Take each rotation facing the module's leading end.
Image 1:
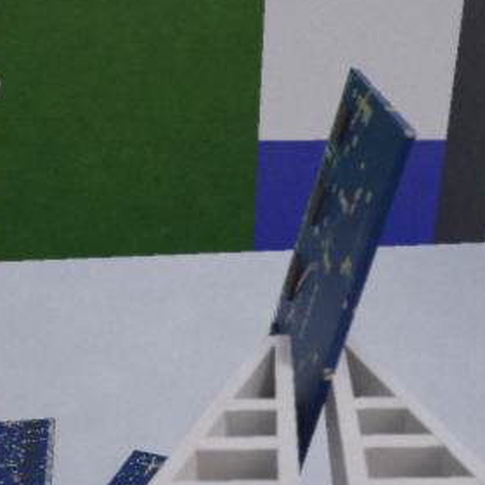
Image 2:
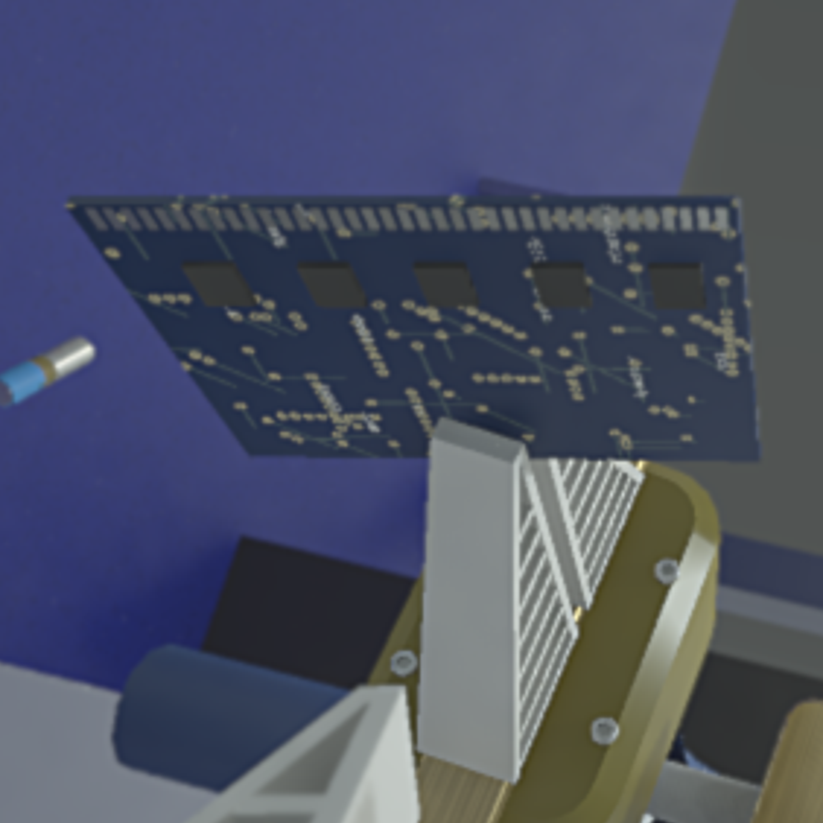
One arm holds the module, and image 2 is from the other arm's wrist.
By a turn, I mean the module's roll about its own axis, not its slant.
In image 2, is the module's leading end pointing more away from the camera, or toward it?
Toward
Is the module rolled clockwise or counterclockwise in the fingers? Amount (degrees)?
16° counterclockwise
